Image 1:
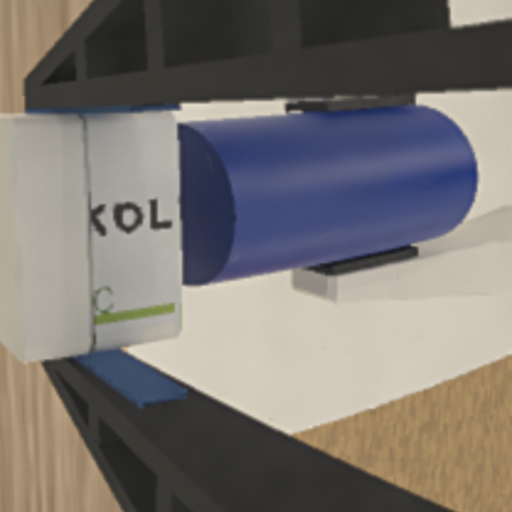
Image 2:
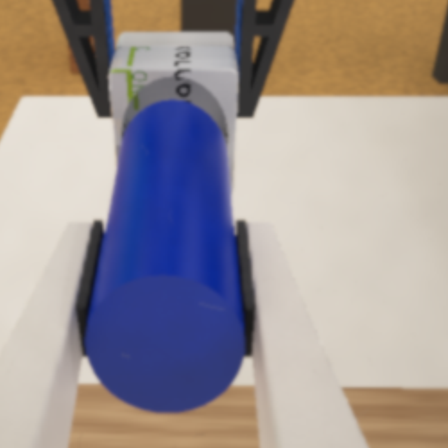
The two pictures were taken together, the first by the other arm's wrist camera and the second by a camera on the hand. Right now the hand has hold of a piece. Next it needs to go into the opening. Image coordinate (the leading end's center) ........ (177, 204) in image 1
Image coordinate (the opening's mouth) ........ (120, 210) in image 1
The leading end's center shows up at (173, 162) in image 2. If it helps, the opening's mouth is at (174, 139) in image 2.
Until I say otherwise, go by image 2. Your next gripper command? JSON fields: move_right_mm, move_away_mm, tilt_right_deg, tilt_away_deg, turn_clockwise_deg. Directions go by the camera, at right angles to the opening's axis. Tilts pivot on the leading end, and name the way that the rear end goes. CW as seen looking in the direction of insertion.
{"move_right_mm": 0.0, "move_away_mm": 0.0, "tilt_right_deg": 0, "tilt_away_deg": 0, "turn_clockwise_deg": 0}
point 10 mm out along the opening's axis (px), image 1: (174, 204)
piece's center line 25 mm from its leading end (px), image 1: (296, 189)
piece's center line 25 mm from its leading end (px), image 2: (170, 229)
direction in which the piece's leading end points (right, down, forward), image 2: [0.00, -0.51, 0.86]
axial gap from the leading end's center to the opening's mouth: 10.5 mm
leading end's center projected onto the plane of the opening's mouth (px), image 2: (174, 139)
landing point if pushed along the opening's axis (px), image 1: (120, 210)
